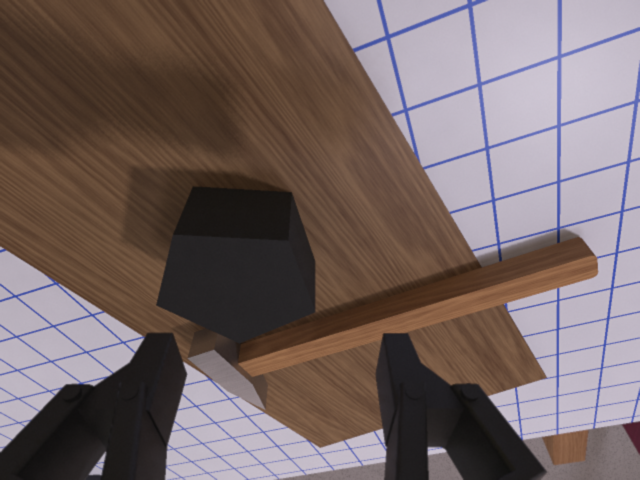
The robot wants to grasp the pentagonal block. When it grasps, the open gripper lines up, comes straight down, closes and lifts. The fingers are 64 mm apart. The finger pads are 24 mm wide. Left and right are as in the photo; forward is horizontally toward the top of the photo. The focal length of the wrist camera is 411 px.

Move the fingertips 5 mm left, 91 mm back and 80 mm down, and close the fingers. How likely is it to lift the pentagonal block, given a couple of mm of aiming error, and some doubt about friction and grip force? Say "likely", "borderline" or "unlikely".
unlikely

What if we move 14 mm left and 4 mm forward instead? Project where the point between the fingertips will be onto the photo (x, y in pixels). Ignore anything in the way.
(234, 348)

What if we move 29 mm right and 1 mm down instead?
(370, 350)
